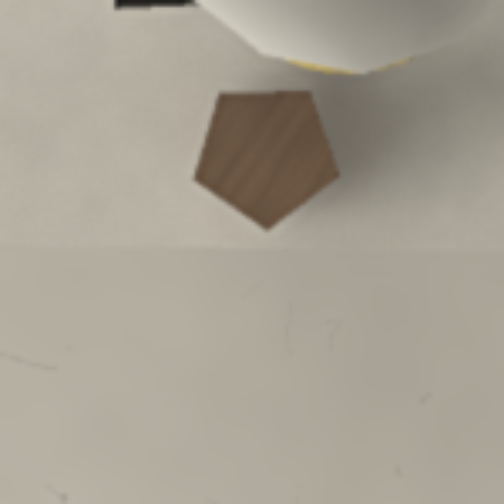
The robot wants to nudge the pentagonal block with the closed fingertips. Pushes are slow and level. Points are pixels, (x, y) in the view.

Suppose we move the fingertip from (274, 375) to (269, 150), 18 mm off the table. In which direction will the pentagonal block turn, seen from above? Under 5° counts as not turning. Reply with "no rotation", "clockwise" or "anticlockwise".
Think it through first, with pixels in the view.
In the view, it goes mostly up.
The center of mass is at (268, 153).
The push's line passes through the center of mass.
Pushing up, through the center of mass, slides it with almost no turn.
Answer: no rotation
